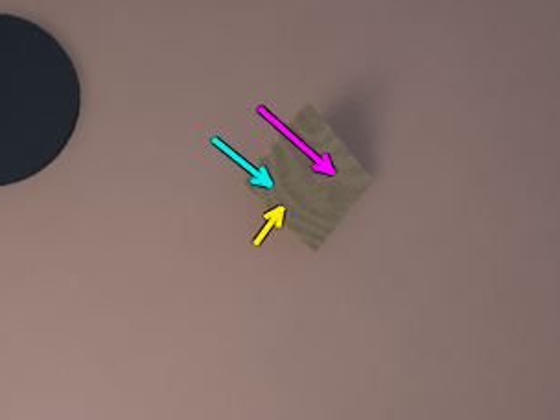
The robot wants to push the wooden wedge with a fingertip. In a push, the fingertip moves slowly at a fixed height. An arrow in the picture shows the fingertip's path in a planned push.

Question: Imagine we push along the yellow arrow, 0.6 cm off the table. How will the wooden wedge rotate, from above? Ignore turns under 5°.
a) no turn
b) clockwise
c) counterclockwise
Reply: a
